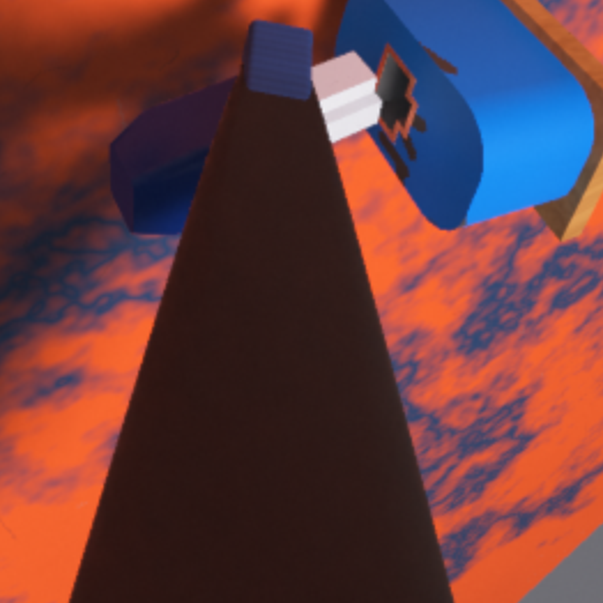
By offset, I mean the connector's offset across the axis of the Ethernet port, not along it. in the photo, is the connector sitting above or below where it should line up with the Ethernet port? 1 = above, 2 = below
1
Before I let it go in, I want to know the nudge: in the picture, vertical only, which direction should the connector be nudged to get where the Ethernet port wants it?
Down
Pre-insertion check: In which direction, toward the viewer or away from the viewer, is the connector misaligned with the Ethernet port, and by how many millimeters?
Away from the viewer, 1.5 mm
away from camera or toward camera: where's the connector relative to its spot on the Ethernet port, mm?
away from camera, 1.5 mm
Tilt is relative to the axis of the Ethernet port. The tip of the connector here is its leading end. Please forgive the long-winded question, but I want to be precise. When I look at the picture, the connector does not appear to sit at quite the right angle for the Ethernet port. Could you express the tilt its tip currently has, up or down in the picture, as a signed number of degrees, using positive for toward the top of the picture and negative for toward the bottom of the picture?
+10°
